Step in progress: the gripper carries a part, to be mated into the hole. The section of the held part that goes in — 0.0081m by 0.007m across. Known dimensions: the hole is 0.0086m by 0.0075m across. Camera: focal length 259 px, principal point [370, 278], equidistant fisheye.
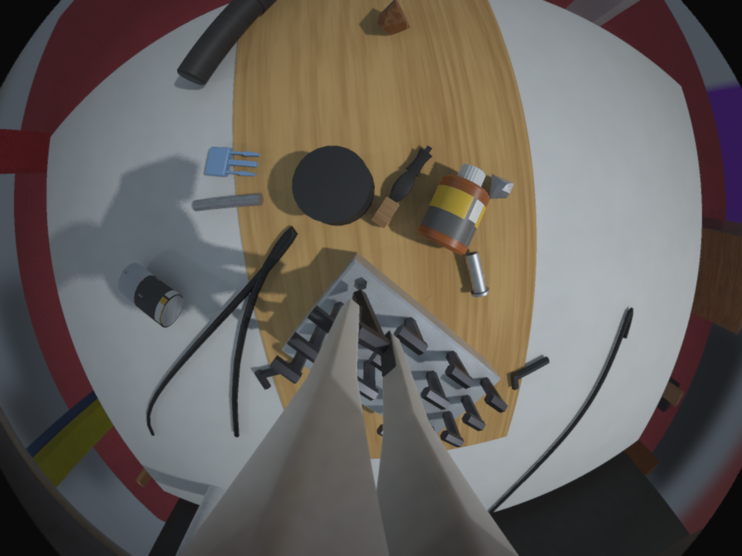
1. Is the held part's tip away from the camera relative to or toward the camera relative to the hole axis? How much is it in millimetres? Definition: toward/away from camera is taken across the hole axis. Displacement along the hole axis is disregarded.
2.9 mm away
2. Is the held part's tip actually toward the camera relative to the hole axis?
no
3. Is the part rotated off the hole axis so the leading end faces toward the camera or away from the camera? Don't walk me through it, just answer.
toward
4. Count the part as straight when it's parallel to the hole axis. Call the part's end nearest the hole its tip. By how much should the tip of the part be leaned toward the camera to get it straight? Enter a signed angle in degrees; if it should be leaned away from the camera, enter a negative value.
-13.4°
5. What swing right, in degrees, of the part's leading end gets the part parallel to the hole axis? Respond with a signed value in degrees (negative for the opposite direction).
16.5
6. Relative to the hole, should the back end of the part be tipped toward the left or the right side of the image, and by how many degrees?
Toward the left side, 16.5 degrees
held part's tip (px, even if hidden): [358, 295]
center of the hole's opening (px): [360, 284]
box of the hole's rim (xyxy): [353, 277, 367, 290]
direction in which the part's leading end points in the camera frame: [-0.25, -0.47, 0.85]
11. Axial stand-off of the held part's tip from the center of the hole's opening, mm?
Can't tell exactly when looking along the axis: about 8 to 24 mm. A look from the side would help.
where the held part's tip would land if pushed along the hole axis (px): [359, 288]
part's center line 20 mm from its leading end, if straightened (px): [356, 307]
